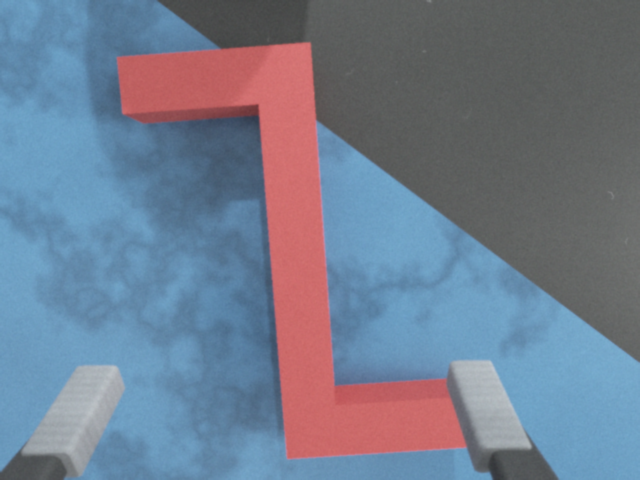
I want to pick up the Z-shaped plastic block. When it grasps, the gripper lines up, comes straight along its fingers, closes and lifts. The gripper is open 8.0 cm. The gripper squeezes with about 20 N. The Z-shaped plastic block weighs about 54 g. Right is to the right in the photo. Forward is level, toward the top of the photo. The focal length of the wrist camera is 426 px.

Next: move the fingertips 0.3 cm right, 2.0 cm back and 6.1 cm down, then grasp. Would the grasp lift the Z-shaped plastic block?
No

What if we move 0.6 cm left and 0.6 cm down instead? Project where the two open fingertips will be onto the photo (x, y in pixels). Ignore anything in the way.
(112, 367) and (418, 363)

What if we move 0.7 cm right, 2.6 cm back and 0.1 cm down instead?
(156, 474) and (471, 471)

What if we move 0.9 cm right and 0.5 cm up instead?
(152, 384) and (492, 380)
